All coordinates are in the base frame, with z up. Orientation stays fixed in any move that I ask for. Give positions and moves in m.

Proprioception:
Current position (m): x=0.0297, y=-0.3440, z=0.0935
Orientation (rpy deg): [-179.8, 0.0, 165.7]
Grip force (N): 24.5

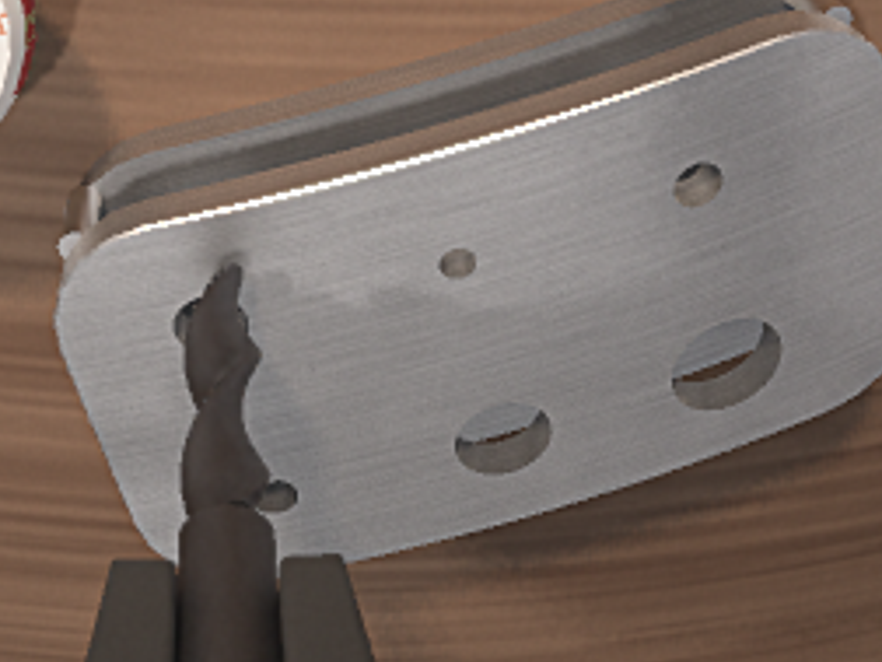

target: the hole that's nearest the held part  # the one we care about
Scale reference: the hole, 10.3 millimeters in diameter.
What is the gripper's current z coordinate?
0.0935

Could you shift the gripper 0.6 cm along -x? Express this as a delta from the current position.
x=-0.0060, y=0.0000, z=0.0000
